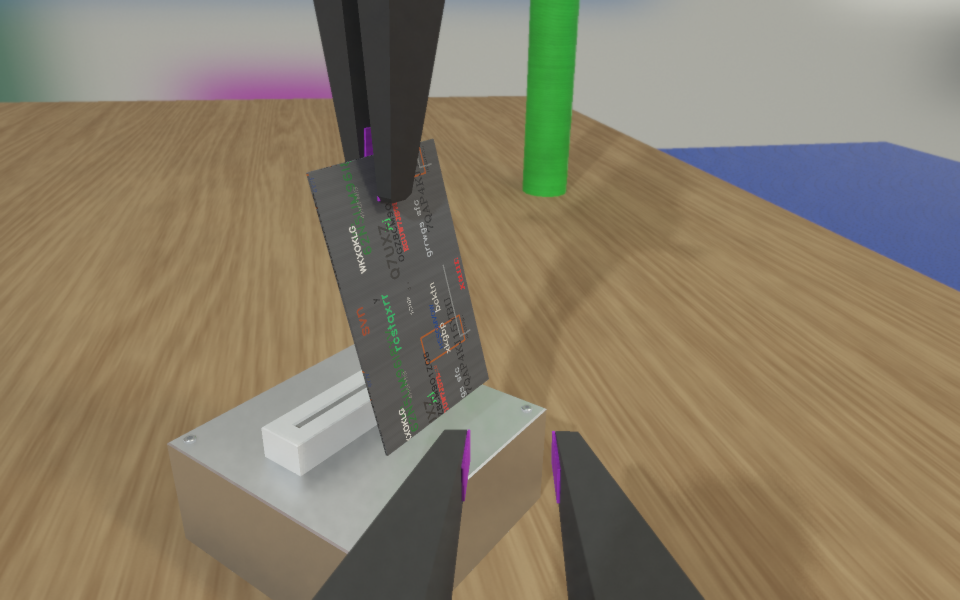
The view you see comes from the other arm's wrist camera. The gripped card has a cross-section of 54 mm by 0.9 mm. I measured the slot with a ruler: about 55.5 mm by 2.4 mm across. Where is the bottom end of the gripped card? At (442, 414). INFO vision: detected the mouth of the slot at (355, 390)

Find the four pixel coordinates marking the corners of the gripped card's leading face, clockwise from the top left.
(389, 453), (485, 380), (487, 381), (391, 454)

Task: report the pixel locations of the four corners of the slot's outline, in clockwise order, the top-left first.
(294, 424), (403, 359), (408, 360), (299, 426)

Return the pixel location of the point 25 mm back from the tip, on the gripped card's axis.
(424, 344)

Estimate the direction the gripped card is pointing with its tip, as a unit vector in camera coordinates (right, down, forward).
[0.21, 0.94, 0.27]

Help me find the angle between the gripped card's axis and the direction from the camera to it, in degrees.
66

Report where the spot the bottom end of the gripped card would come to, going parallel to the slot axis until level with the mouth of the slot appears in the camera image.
(442, 428)

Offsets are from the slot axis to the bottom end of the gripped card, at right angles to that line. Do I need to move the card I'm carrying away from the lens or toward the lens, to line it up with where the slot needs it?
I need to move it away from the lens.

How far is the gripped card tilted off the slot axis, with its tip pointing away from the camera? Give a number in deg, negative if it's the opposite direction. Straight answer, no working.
-10

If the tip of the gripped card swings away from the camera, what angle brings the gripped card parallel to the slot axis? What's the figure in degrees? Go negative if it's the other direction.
10

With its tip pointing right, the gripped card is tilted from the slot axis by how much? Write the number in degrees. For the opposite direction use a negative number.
12

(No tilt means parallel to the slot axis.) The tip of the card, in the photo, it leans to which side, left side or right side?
right
